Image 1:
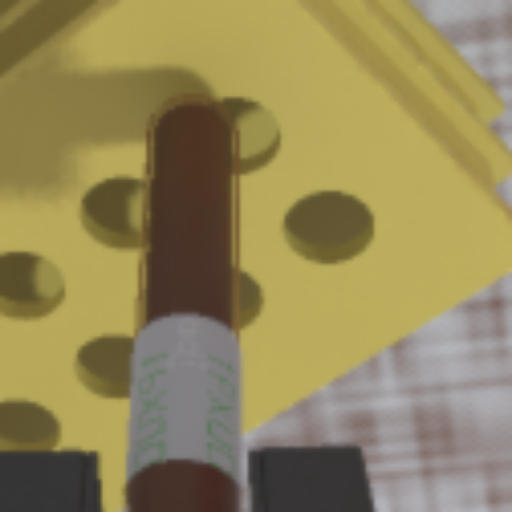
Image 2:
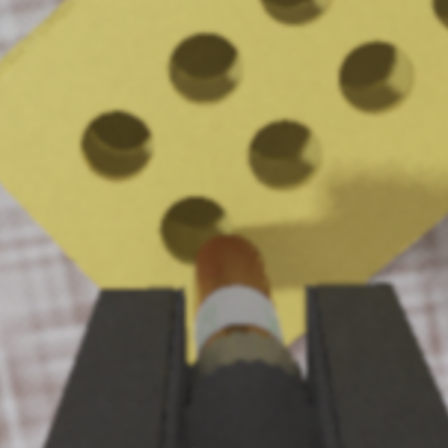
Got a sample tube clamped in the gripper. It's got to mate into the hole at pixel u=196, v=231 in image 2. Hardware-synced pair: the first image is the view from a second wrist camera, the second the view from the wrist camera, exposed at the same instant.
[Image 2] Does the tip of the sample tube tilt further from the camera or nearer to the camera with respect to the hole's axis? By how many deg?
6° further
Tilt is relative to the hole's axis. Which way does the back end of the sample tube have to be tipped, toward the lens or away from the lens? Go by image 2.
Away from the lens
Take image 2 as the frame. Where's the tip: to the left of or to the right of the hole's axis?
right
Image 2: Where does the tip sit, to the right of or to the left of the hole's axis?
right
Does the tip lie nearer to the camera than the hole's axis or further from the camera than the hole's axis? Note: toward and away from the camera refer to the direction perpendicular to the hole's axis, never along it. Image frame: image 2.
further
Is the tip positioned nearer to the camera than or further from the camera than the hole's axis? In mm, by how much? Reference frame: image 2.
4.1 mm further
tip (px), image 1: (193, 125)
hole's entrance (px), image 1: (234, 136)
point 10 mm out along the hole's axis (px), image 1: (234, 193)
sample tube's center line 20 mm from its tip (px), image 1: (189, 263)
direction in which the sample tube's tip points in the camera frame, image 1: [0.07, -0.58, 0.81]
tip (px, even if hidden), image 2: (228, 266)
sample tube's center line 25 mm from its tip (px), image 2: (235, 314)
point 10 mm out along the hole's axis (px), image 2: (196, 254)
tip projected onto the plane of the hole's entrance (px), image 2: (228, 258)
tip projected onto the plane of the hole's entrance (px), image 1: (193, 106)
